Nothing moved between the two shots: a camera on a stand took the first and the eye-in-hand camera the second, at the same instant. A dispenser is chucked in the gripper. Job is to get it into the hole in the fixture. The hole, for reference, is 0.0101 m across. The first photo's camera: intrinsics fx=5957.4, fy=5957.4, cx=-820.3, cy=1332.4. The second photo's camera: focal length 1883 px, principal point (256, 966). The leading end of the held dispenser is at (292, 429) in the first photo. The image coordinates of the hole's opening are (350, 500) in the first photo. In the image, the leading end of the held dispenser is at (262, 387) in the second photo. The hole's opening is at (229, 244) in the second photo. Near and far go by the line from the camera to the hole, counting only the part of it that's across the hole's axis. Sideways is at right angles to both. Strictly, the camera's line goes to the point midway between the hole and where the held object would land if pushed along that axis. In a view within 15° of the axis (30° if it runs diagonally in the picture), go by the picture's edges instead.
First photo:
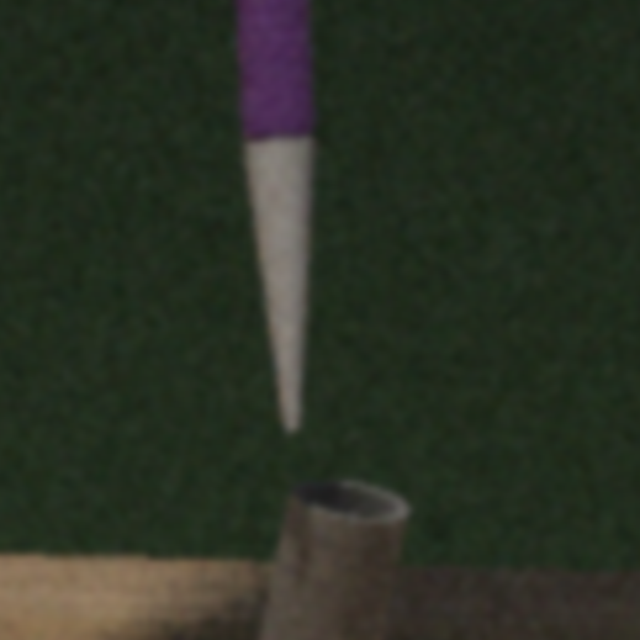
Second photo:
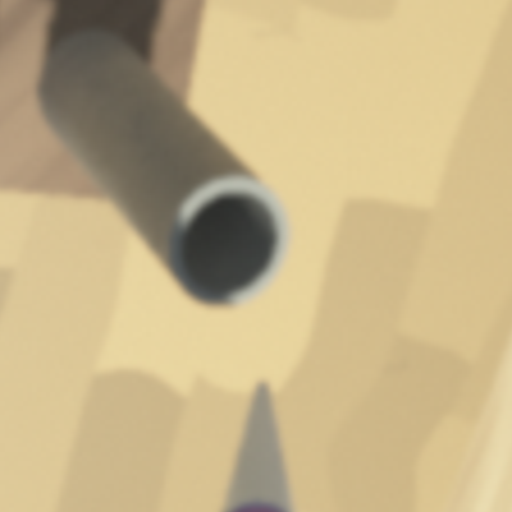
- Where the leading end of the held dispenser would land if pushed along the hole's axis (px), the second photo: (230, 348)
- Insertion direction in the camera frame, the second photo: [-0.35, -0.64, 0.68]

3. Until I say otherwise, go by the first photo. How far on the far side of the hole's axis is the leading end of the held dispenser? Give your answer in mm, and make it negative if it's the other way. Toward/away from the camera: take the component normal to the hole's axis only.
-8
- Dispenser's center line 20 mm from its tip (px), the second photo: (259, 486)
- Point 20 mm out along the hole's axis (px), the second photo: (307, 330)
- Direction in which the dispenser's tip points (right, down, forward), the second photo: [0.02, -0.66, 0.75]
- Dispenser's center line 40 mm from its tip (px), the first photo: (274, 38)

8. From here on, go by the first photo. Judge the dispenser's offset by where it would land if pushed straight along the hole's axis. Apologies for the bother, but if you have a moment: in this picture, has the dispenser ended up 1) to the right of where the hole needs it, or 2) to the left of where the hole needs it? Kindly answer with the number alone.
2

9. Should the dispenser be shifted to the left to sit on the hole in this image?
No

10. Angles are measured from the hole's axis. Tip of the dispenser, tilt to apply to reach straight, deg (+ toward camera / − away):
-17°
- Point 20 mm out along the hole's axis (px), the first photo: (388, 319)

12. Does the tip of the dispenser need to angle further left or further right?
Further left
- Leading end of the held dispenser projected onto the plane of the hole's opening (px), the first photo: (275, 510)

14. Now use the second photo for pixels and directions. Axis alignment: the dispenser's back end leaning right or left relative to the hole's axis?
Left

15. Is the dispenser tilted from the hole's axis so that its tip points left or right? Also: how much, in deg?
Right, 16 deg
